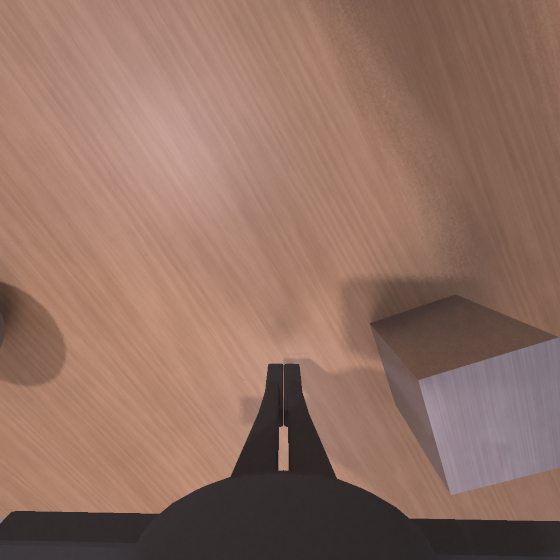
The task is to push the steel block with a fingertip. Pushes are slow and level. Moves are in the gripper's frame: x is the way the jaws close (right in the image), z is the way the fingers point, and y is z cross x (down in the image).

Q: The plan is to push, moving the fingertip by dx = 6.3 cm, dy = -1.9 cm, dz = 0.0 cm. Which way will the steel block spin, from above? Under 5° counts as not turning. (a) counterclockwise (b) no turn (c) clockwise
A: c

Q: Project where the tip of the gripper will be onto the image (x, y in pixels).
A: [411, 336]

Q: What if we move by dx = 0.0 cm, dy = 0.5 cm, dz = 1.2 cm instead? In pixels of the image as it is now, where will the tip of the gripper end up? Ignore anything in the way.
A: [283, 364]
